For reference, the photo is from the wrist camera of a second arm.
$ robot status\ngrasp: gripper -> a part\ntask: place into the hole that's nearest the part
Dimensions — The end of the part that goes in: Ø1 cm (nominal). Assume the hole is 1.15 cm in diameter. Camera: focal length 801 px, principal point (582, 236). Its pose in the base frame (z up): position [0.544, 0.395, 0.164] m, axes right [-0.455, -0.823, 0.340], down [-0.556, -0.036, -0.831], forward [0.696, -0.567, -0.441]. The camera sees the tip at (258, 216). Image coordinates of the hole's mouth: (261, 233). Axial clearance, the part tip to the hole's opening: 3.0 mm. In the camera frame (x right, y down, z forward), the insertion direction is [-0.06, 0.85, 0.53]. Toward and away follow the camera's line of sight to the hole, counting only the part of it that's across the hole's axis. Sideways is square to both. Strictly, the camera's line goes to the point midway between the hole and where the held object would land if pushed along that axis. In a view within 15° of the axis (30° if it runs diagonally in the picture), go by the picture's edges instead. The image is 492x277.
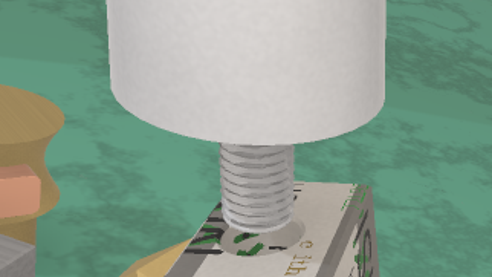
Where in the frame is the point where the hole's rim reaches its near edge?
(264, 253)

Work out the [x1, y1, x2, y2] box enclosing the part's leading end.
[223, 198, 292, 234]

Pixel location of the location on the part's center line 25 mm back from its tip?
(255, 57)

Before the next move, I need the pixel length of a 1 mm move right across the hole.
7.2

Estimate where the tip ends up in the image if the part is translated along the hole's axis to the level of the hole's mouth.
(261, 233)

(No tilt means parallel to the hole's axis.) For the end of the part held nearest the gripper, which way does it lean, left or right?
right

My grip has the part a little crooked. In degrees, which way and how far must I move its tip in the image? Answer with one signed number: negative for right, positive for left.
-6.8°

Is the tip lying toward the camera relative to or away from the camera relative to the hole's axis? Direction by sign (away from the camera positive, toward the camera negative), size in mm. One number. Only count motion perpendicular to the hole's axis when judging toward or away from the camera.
-0.1

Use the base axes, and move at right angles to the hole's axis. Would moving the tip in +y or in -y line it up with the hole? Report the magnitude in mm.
+y, 0.1 mm

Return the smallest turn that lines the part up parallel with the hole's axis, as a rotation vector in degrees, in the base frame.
[-6, 5, -1]

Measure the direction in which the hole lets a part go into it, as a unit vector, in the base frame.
[-0.07, -0.28, -0.96]

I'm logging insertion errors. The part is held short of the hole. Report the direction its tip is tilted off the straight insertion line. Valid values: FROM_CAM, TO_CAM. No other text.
FROM_CAM

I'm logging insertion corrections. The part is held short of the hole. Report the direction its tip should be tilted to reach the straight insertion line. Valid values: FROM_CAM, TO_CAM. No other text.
TO_CAM

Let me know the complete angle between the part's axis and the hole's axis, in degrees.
8.1°
